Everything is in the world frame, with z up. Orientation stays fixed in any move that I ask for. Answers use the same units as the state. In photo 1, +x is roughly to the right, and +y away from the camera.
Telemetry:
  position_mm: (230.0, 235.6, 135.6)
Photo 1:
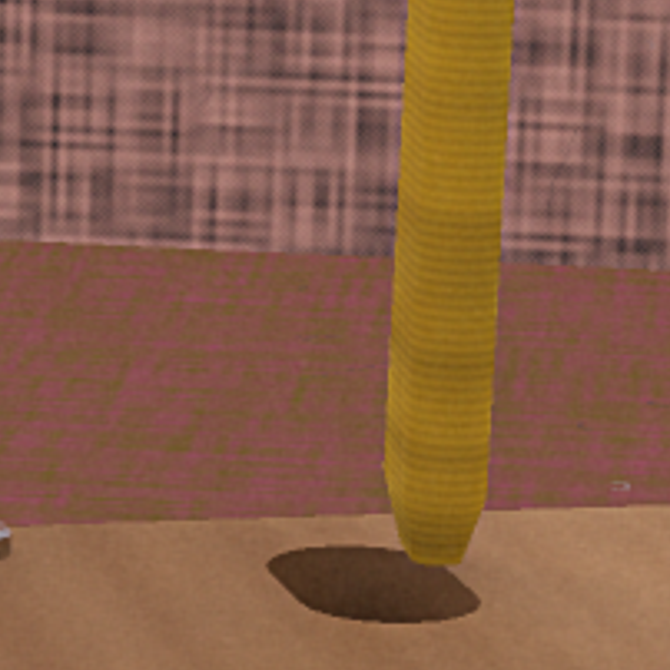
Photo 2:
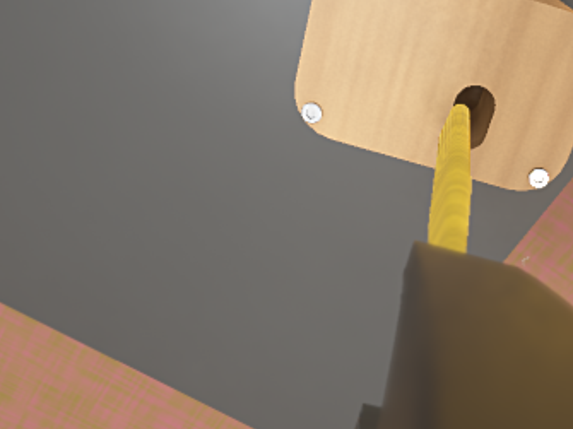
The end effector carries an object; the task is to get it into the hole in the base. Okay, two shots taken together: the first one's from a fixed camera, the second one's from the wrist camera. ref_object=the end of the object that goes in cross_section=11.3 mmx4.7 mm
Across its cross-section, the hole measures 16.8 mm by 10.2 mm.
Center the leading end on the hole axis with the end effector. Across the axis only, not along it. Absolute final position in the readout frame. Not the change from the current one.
(226.8, 233.3, 135.6)
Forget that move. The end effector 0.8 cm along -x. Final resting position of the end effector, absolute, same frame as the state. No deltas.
(222.0, 235.6, 135.6)
